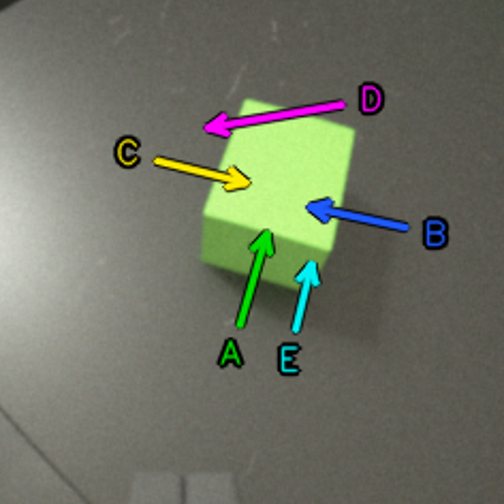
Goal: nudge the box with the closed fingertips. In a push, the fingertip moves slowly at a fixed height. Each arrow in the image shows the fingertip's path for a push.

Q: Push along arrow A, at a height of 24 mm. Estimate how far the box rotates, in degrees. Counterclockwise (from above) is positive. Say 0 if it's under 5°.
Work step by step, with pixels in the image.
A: The push goes from (240, 324) to (266, 234).
In the image, it goes mostly up.
The center of mass is at (278, 193). Projected to the push's height, it's at (279, 189).
The push's line passes through the center of mass.
Pushing up, through the center of mass, slides it with almost no turn.
Answer: 0
